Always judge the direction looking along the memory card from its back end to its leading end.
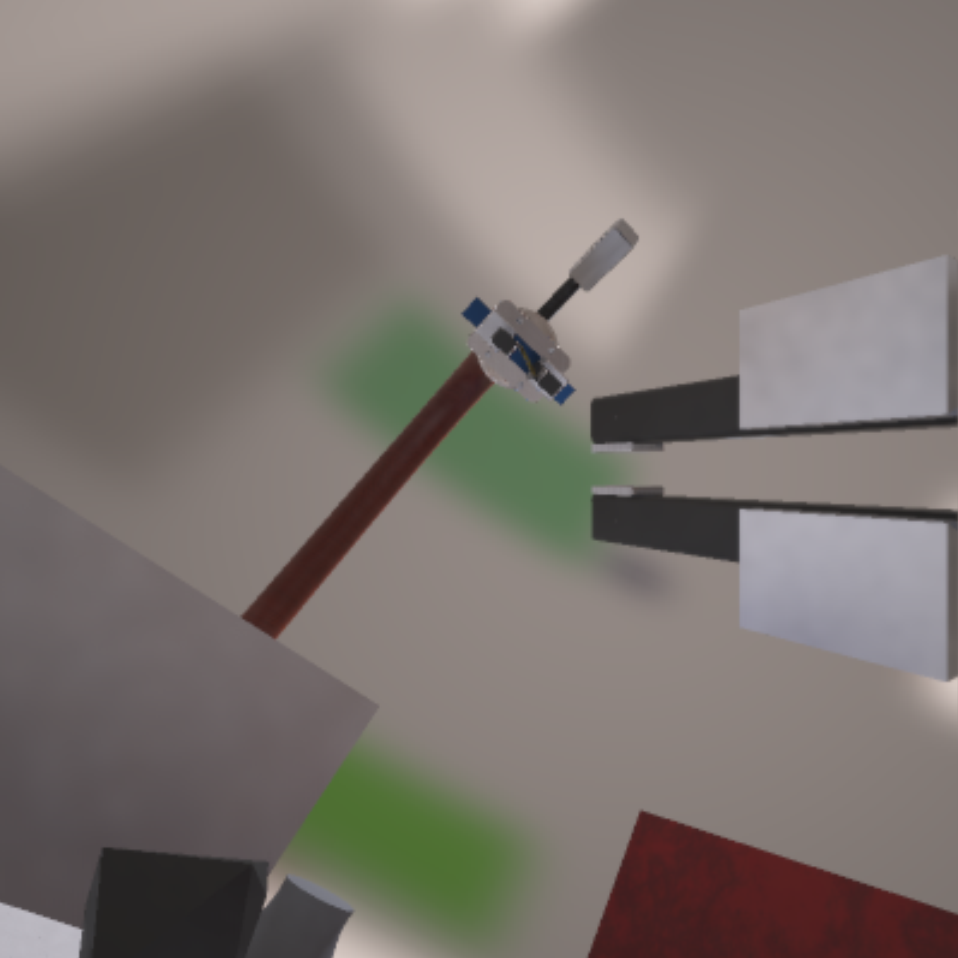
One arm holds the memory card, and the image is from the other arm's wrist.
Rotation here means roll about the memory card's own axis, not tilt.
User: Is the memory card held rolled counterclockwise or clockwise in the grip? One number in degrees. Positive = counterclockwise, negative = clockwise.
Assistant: +21
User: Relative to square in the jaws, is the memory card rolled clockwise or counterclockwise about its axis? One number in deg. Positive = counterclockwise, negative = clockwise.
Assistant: +21
